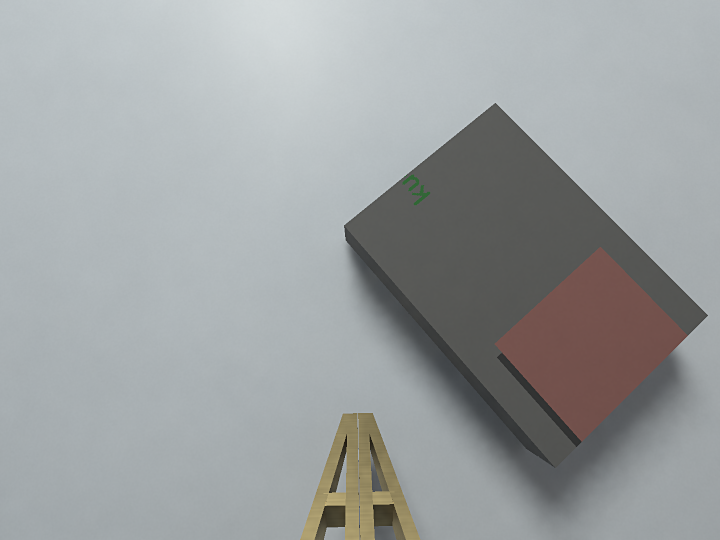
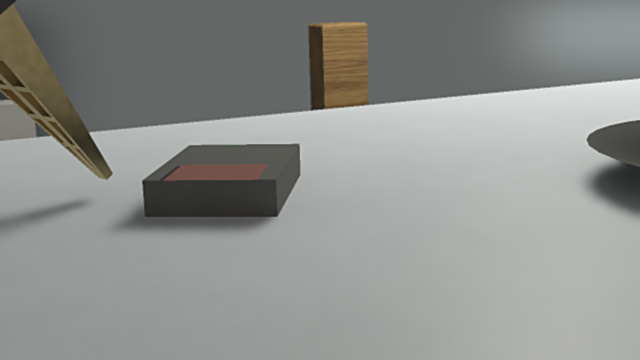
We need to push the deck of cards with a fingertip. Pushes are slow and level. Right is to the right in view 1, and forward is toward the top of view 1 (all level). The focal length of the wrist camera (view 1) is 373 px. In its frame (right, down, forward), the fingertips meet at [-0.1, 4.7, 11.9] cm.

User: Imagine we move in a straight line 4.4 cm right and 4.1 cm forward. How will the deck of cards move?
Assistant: It slides along with almost no turn.

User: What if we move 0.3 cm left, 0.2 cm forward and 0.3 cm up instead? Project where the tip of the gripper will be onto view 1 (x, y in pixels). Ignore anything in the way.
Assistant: [348, 415]
